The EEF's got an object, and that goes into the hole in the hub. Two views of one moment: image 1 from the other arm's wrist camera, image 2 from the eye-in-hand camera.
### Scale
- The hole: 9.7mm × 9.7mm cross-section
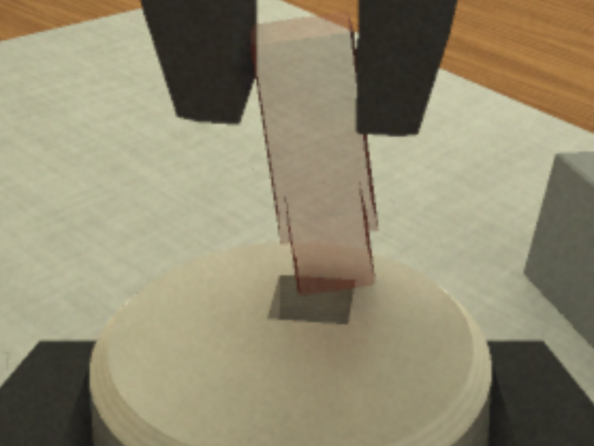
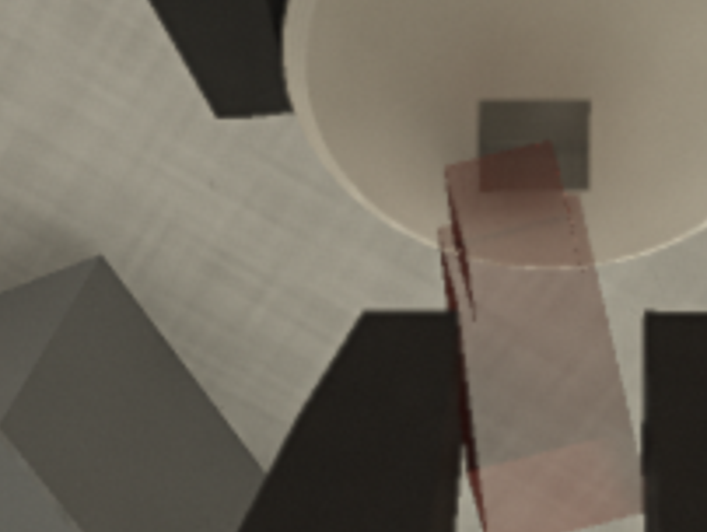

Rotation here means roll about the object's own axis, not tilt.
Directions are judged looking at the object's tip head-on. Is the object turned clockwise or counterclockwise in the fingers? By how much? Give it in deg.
Clockwise, 11°

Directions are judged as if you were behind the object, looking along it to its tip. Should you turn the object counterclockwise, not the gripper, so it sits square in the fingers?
No
